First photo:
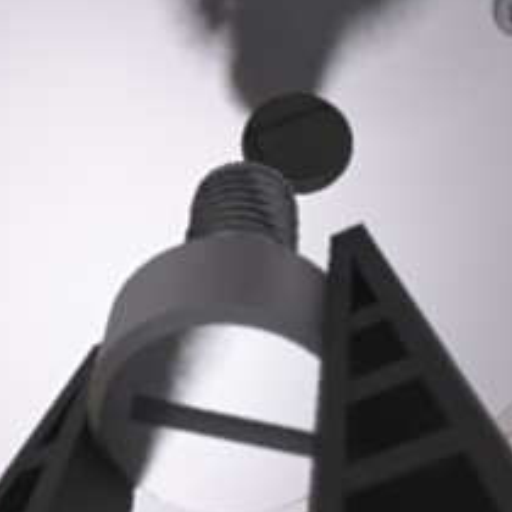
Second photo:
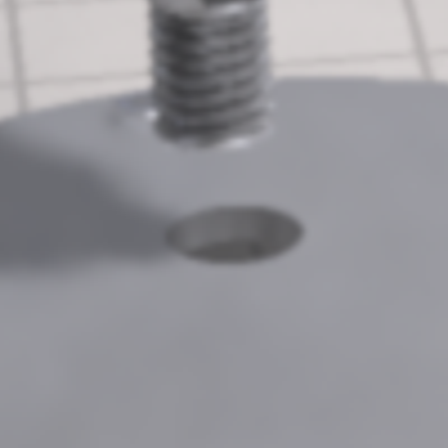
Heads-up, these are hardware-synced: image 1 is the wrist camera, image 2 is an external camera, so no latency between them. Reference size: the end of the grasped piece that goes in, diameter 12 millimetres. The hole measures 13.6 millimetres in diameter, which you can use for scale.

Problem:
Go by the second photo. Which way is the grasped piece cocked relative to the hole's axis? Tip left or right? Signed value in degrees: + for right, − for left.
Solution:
0
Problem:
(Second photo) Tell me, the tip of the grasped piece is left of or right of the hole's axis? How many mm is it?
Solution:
1.4 mm left
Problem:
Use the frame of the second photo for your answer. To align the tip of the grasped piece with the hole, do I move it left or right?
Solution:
Right
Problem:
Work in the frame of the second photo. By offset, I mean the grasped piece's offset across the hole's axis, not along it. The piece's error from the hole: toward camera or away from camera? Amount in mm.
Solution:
Toward camera, 5.5 mm.
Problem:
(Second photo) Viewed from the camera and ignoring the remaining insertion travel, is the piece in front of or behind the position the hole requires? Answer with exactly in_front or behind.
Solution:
in_front
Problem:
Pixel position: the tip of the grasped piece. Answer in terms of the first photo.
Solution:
(244, 206)
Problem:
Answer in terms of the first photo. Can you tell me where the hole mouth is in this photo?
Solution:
(297, 145)
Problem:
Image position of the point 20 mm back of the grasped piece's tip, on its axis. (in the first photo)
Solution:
(235, 312)
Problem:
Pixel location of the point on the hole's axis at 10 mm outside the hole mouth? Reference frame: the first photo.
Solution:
(296, 186)
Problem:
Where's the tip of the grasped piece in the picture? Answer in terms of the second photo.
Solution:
(214, 128)
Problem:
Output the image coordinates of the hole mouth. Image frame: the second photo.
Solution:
(234, 234)
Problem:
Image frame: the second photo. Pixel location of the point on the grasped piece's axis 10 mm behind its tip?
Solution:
(208, 33)
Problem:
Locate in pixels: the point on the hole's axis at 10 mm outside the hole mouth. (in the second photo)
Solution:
(229, 141)
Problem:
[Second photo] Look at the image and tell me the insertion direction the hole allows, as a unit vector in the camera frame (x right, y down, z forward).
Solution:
[0.08, 0.93, 0.37]
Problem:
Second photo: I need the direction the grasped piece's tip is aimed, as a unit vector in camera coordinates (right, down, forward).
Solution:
[0.08, 0.93, 0.37]
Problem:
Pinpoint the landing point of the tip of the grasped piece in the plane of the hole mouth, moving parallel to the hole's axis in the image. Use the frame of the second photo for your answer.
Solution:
(221, 259)
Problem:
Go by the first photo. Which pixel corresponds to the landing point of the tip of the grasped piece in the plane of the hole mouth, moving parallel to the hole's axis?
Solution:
(249, 149)
